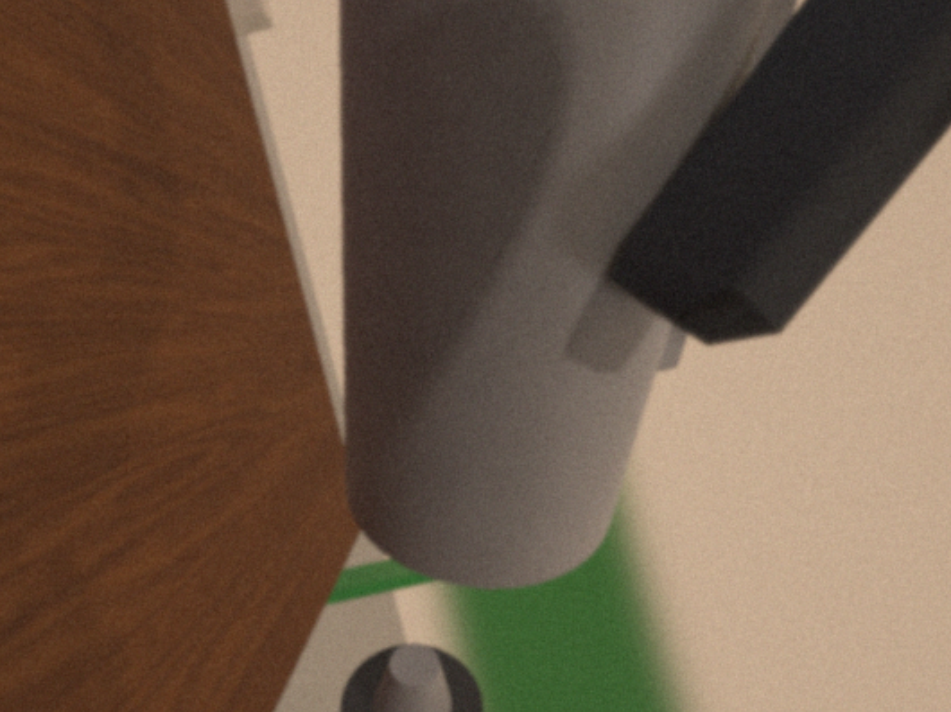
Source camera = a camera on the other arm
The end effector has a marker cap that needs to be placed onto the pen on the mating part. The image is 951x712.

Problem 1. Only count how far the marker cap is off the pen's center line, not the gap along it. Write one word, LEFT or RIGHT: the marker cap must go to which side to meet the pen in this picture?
LEFT
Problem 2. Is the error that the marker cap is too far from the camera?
Yes
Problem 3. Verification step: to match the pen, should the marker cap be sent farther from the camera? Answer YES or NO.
NO
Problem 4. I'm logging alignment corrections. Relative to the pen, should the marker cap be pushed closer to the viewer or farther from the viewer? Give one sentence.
It should be pushed closer to the viewer.
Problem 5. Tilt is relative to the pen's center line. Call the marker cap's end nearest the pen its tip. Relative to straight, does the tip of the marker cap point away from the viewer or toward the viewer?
away
